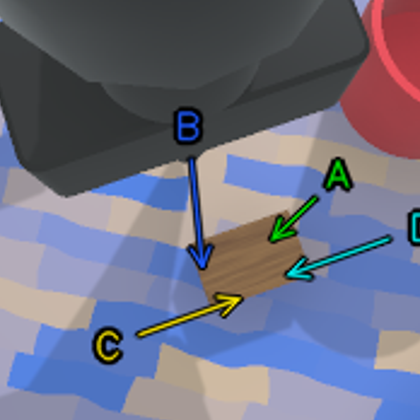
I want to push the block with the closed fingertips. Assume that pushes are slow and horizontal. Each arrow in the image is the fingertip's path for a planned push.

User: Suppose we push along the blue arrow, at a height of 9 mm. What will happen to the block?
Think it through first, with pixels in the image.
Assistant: The push goes from (191, 159) to (202, 266).
In the image, it goes mostly down.
The center of mass is at (248, 260).
The push's line passes left of the center of mass.
Pushing down, left of the center of mass, turns it counterclockwise.
Answer: It slides, and turns counterclockwise by about 30° (seen from above).
